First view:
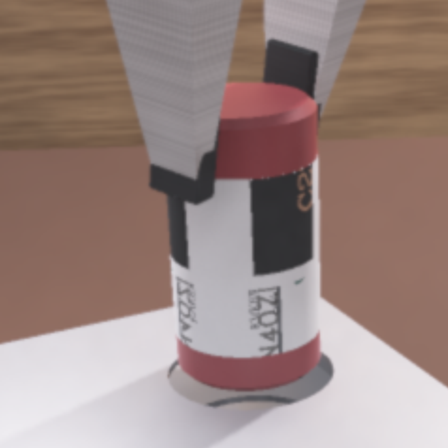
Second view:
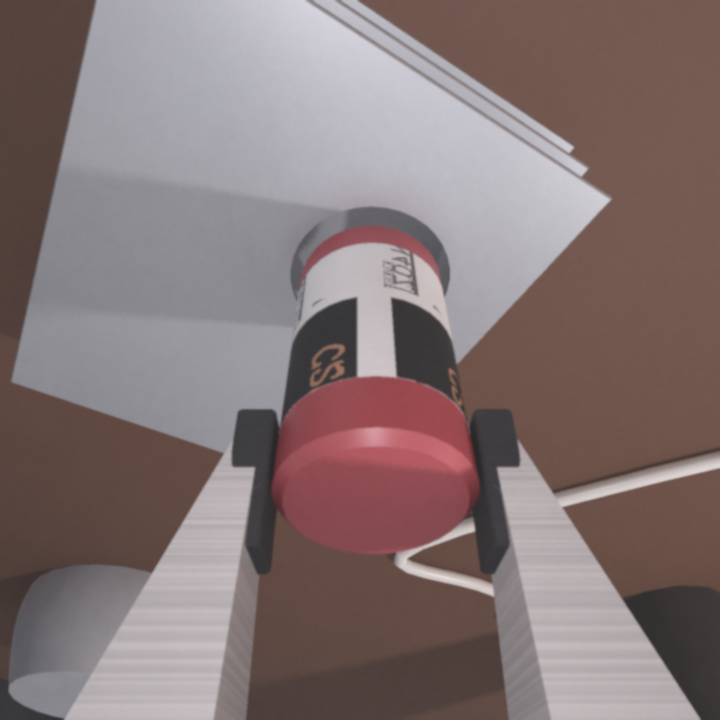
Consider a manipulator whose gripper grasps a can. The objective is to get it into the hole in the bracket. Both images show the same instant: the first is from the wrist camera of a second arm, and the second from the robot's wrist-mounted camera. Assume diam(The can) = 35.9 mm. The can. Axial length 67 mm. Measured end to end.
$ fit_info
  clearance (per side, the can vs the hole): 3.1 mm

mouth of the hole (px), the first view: (250, 371)
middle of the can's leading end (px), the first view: (249, 362)
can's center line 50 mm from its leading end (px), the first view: (241, 171)
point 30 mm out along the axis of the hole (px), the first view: (246, 260)
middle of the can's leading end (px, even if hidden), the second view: (370, 284)
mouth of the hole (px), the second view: (370, 280)
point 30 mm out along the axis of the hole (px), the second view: (371, 355)
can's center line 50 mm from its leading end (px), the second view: (373, 430)
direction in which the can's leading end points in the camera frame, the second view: [0.00, -0.67, 0.75]
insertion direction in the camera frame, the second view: [0.00, -0.67, 0.75]
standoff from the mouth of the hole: 2.3 mm
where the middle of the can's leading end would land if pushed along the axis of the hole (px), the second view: (370, 279)
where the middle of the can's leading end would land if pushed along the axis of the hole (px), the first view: (249, 370)
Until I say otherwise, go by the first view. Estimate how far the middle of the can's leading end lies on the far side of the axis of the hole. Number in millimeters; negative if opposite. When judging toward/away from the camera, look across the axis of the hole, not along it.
0.2
